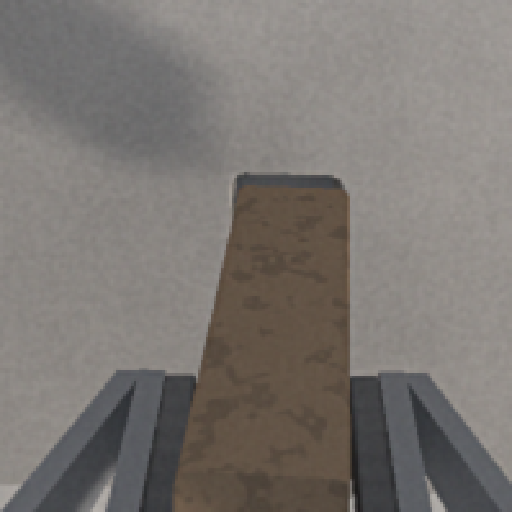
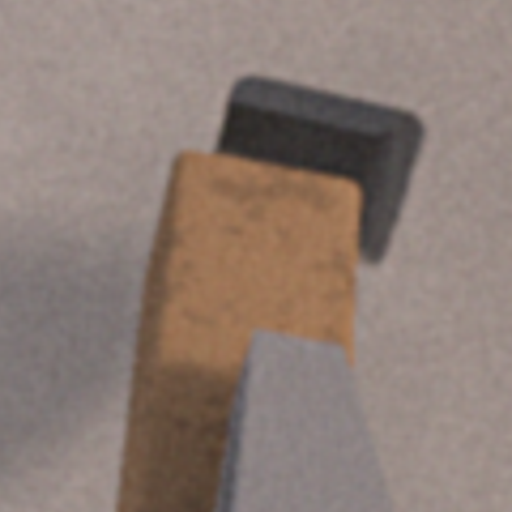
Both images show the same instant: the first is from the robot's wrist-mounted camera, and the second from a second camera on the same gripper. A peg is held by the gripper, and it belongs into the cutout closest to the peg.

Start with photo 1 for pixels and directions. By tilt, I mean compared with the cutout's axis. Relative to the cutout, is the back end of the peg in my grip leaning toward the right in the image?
No
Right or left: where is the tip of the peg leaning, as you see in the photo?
right
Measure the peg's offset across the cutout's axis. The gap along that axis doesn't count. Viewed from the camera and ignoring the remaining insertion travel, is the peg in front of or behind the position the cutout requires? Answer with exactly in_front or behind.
in_front
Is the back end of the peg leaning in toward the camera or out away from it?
away
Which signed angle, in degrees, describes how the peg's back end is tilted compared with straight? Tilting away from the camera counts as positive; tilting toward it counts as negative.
+2°
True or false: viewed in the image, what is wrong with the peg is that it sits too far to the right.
True
